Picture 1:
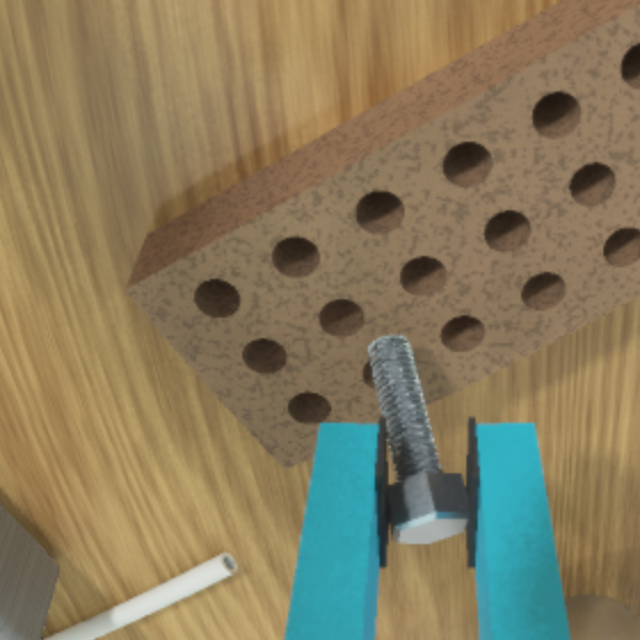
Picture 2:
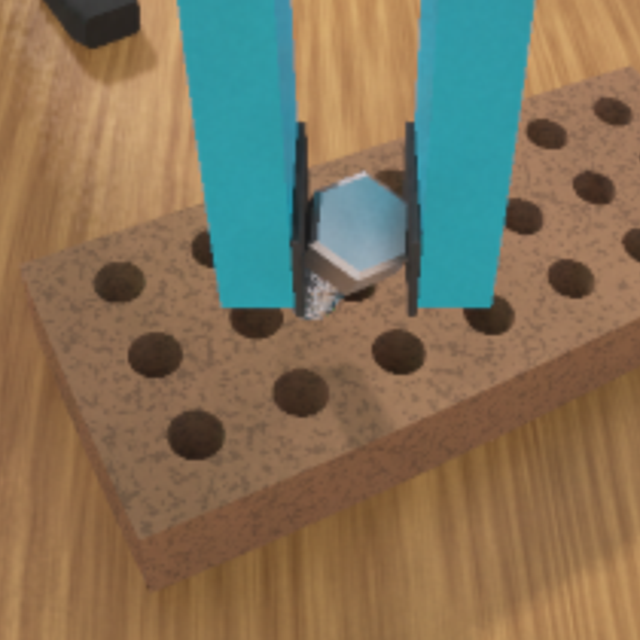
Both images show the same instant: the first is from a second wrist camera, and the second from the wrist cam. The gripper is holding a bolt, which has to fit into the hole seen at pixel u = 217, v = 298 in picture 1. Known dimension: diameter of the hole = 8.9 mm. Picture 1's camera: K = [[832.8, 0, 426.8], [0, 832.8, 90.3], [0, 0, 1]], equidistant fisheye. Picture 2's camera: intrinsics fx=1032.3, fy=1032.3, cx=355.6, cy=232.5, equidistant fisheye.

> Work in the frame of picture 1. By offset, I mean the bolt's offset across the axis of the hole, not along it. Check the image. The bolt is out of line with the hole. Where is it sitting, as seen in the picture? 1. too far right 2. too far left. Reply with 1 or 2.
1
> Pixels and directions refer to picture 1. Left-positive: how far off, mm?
-32.1 mm
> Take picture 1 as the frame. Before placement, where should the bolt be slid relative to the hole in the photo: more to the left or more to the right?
It should be slid more to the left.
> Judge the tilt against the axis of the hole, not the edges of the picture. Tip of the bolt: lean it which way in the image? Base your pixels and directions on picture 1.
Right
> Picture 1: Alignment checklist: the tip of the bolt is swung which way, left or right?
left
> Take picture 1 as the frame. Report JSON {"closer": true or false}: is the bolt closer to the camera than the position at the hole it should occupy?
{"closer": false}
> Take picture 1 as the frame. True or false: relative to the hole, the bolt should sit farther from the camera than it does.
False
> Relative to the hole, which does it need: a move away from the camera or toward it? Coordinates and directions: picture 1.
toward
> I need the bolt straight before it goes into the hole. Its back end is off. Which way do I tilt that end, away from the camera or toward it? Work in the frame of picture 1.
Toward the camera.
